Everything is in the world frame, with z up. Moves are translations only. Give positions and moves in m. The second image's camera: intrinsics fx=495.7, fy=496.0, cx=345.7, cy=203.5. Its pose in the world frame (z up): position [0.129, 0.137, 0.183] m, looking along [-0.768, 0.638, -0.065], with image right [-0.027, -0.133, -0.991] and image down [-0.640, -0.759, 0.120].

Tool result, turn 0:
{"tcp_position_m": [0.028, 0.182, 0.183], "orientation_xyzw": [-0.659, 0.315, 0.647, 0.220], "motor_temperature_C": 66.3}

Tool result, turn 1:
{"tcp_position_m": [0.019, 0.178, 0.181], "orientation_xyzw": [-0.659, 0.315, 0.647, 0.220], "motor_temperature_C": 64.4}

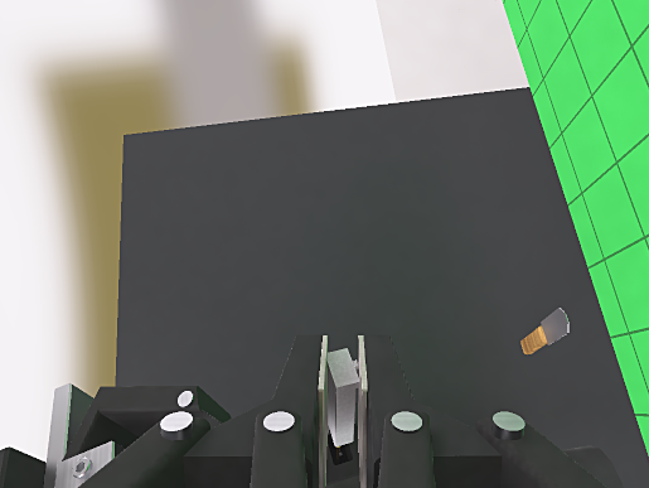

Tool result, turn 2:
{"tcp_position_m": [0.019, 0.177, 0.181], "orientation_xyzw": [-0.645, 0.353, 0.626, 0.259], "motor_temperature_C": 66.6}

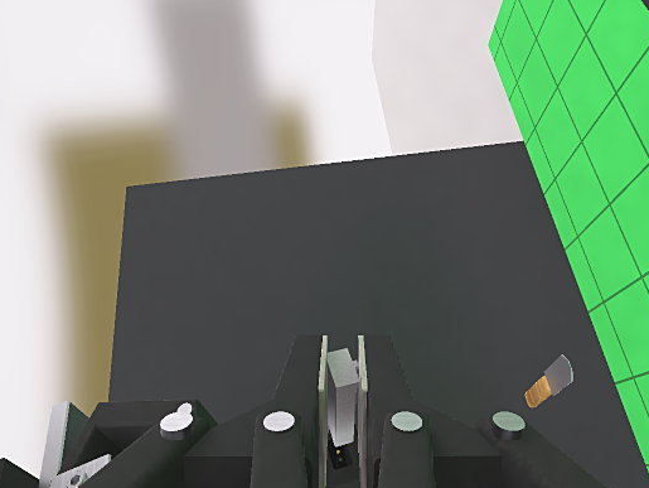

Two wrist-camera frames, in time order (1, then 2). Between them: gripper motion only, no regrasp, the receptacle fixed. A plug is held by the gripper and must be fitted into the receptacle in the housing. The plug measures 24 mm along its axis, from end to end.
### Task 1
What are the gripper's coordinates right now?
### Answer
[0.019, 0.177, 0.181]
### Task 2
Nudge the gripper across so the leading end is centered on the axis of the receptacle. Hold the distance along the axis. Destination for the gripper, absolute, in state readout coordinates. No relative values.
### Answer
[0.019, 0.177, 0.181]
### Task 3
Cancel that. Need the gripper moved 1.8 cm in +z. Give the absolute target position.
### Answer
[0.019, 0.177, 0.199]
